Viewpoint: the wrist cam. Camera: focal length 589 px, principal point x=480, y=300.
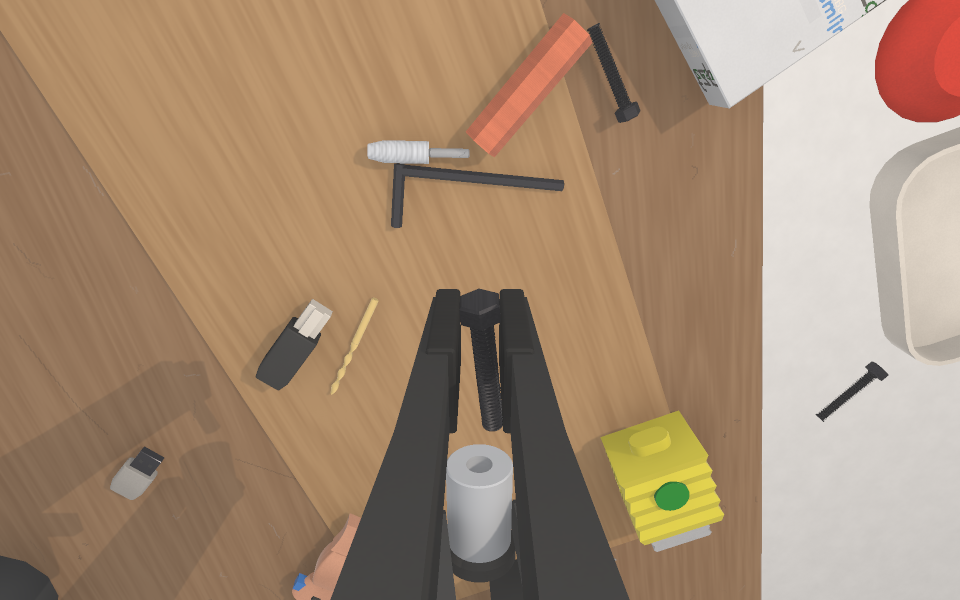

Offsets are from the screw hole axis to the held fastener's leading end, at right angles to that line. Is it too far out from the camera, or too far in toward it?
Too far out from the camera, 3.2 mm.
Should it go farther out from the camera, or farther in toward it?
Farther in toward the camera, 3.2 mm.
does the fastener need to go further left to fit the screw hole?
yes
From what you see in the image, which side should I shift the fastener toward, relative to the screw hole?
The left
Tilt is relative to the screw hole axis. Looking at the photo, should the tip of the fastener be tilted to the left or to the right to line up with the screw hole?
To the left.
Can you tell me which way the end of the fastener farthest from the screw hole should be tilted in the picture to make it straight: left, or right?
Right
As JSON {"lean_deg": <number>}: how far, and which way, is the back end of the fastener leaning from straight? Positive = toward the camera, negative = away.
{"lean_deg": 12}
